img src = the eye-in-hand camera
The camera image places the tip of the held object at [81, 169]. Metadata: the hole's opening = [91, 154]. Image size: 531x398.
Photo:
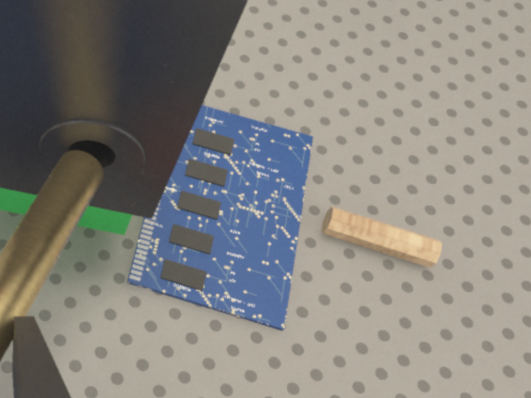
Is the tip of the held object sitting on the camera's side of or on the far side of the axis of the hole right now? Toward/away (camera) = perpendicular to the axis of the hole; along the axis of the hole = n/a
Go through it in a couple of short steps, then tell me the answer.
Tip at [81, 169], hole at [91, 154]
Gap along the axis ≈ 3.6 mm
Pushed straight in, it lands at [83, 157]
Its miss has a component of 4.0 px away from the camera
Scale that way ≈ 2.35 px/mm
Offset = 4.0 / 2.35 = 1.7 mm
Answer: far side
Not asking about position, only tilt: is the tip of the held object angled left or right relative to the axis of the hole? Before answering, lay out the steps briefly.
Tip at [81, 169]
30 mm back along its center line: [31, 252]
If it were straight, that would be at [60, 282]
The difference has a component of 33.1 px left
At about 4.63 px/mm, that's 33.1 / 4.63 = 7.1 mm
Its back end leans asin(7.1 / 30) = 14° that way, so its tip points right
Answer: right
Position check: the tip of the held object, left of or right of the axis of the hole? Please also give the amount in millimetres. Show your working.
Tip at [81, 169], hole at [91, 154]
Gap along the axis ≈ 3.6 mm
Pushed straight in, it lands at [83, 157]
Its miss has a component of 7.3 px left
Scale that way ≈ 4.21 px/mm
Offset = 7.3 / 4.21 = 1.7 mm
Answer: left, 1.7 mm
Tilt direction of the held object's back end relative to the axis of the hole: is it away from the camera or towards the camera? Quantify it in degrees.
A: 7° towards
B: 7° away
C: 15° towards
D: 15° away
C
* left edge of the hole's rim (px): [67, 150]
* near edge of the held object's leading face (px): [85, 152]
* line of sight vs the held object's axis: 43°
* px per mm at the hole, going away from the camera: 2.4
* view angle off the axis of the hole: 56°
